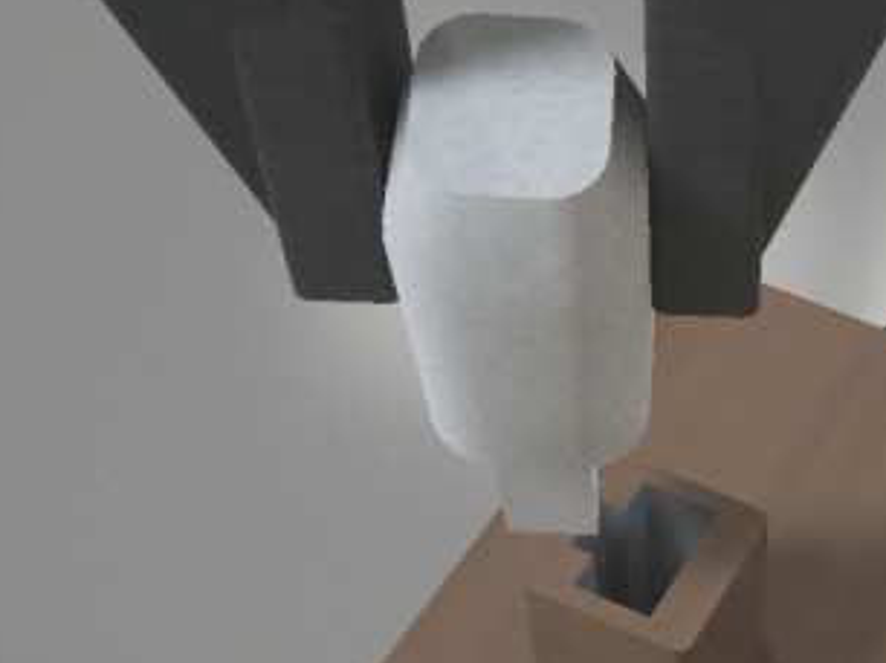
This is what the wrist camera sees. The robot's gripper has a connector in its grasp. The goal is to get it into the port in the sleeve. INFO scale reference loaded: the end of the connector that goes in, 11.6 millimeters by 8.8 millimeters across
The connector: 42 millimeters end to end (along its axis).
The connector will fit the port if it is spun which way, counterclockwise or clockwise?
clockwise

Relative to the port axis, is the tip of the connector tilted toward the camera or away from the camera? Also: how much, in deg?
away, 13°

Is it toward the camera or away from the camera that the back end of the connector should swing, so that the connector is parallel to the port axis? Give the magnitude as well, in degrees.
away, 13°

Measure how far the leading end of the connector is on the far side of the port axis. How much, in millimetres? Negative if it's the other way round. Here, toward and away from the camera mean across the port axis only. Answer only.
1

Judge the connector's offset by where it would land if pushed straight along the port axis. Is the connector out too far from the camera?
Yes

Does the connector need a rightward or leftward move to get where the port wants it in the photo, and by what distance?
Rightward, 6 mm

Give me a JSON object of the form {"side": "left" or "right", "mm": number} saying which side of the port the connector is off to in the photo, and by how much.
{"side": "left", "mm": 6}
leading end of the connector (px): (558, 464)
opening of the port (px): (647, 547)
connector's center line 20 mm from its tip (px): (540, 325)
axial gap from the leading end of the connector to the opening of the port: 10 mm
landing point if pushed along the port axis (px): (566, 544)
